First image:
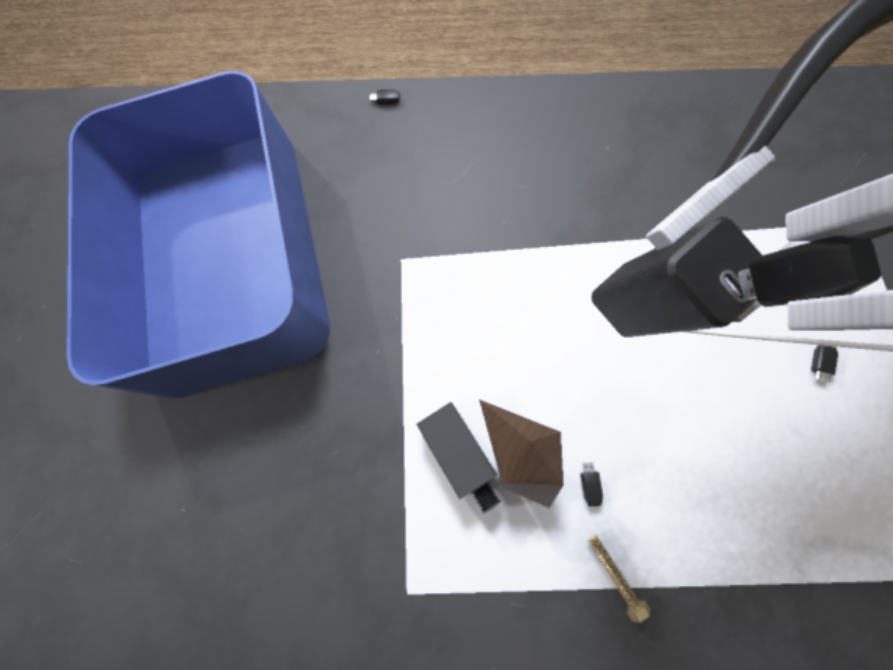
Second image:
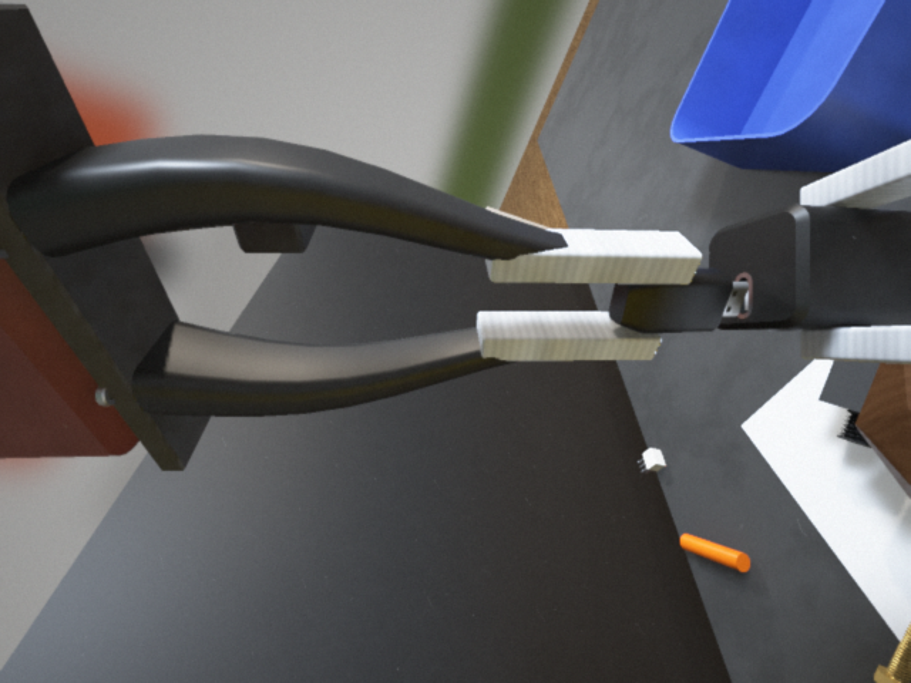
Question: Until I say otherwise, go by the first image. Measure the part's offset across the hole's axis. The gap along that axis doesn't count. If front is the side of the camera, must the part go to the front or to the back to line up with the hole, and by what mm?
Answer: To the front, 1 mm.
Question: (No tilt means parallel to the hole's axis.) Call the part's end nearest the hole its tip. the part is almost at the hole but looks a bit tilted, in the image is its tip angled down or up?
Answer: its tip is angled up.
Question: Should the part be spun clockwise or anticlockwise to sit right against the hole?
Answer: anticlockwise
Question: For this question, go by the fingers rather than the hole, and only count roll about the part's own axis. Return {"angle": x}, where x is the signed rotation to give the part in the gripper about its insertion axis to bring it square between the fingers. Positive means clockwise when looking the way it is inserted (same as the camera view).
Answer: {"angle": 13}
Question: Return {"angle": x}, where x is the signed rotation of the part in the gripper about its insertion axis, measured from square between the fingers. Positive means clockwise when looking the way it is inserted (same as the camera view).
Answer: {"angle": -13}
